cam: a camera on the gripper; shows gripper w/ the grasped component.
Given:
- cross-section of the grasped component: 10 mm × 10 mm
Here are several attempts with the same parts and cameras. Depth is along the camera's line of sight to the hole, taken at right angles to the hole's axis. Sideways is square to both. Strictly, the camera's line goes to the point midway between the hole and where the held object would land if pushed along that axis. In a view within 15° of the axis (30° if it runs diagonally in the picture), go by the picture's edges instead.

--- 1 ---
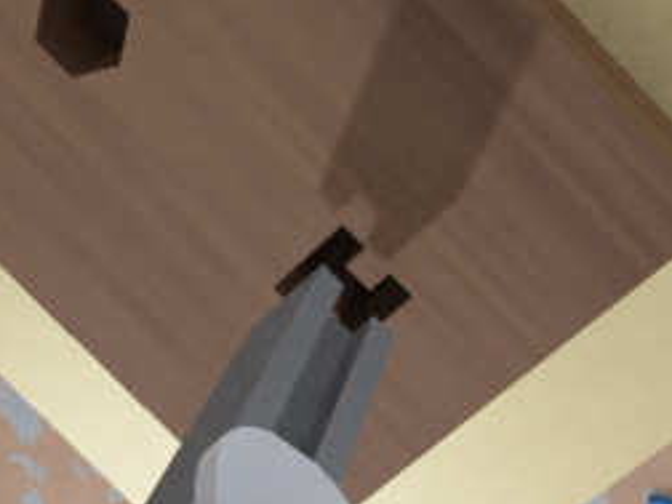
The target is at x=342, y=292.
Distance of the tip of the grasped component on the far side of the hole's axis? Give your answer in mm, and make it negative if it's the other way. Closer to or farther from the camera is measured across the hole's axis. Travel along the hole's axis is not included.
0
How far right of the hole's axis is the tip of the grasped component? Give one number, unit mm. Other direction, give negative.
0
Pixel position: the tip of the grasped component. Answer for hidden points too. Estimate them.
x=322, y=332
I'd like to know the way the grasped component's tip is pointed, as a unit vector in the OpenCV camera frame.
[0.23, -0.37, 0.90]

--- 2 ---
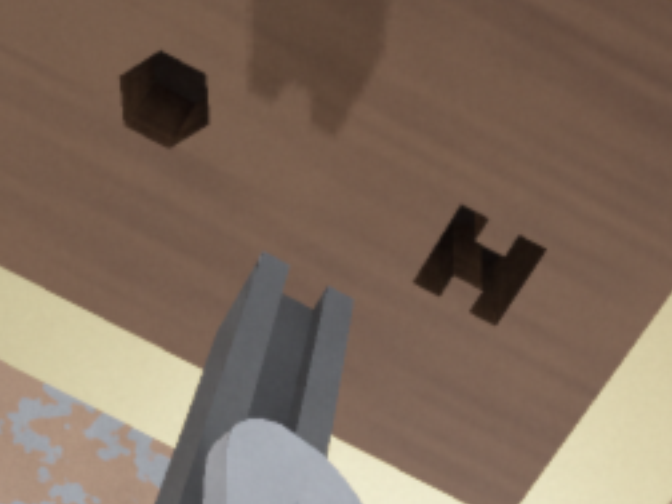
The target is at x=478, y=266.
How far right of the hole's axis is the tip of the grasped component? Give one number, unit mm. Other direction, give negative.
-19
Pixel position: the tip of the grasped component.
x=284, y=315
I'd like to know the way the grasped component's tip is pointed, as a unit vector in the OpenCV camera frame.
[0.13, -0.42, 0.90]
